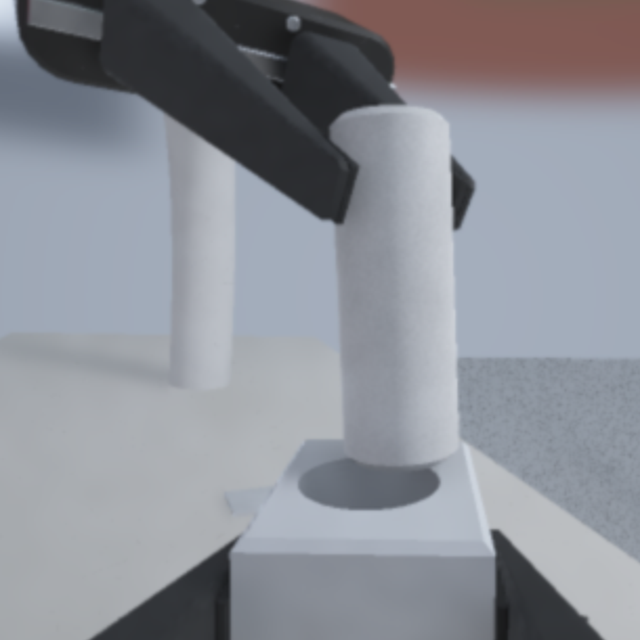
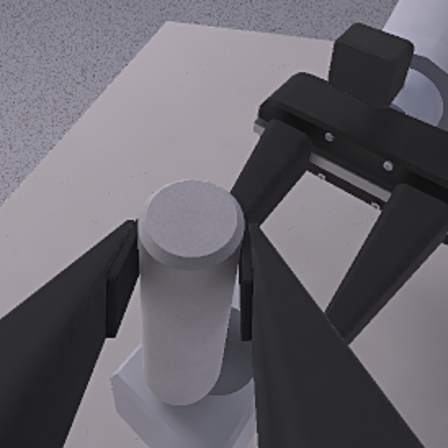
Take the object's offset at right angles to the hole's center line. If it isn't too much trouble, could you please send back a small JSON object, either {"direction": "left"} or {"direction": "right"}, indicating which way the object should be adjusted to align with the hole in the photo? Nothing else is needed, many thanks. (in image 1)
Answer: {"direction": "left"}

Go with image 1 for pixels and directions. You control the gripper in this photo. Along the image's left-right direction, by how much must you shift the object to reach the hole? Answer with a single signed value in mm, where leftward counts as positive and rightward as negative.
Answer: +7.1 mm

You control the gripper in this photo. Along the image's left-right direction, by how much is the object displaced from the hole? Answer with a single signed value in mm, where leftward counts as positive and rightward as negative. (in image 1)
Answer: -7.1 mm

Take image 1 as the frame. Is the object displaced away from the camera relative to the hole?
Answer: Yes

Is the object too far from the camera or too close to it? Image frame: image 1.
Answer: Too far from the camera, by 11.7 mm.

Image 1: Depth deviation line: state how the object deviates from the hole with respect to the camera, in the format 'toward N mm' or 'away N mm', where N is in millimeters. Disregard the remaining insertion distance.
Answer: away 11.7 mm

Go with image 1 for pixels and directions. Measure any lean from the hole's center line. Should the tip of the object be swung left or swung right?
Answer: It should be swung left.

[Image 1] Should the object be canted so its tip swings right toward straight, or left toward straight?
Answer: Left

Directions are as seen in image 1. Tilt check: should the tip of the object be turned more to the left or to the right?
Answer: left
